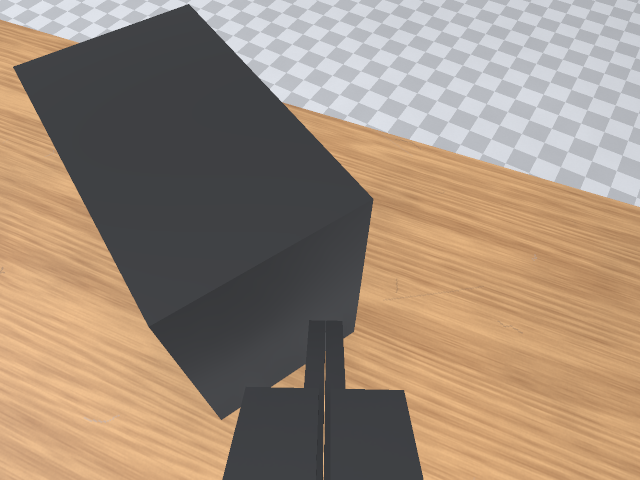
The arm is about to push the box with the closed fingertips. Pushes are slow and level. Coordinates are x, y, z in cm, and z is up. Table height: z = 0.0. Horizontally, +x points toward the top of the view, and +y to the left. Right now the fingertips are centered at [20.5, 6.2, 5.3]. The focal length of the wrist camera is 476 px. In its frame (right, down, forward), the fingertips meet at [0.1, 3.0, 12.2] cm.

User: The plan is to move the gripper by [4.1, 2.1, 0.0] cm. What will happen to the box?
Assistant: It slides, and turns counterclockwise by about 10° (seen from above).

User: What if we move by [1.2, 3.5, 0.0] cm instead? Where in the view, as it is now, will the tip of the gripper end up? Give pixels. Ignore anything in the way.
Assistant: [196, 315]

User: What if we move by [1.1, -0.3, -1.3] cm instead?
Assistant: [335, 335]

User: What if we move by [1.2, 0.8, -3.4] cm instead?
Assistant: [301, 357]

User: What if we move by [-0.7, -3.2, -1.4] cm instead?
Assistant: [441, 399]
